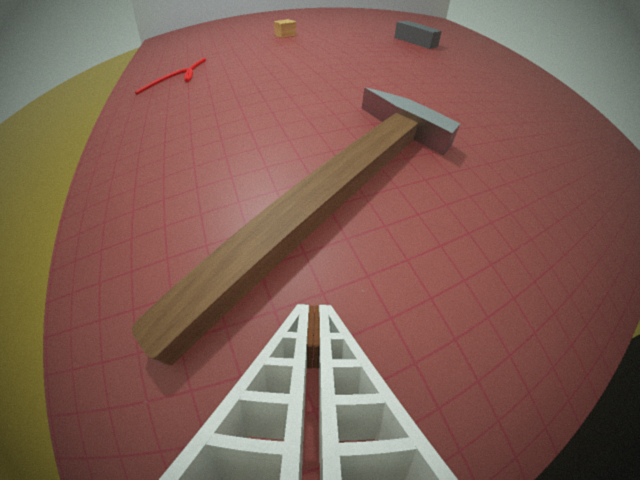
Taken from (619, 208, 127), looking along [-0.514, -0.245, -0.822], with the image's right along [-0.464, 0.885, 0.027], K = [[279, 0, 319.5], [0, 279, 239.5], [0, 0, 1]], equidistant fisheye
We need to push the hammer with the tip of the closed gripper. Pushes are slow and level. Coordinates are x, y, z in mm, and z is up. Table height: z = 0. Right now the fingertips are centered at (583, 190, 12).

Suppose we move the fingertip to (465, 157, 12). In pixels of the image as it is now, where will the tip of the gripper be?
(352, 145)

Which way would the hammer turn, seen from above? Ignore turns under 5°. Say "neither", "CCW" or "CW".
CW

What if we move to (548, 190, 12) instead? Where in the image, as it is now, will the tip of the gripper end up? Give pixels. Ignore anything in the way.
(347, 255)

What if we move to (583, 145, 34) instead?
(218, 246)
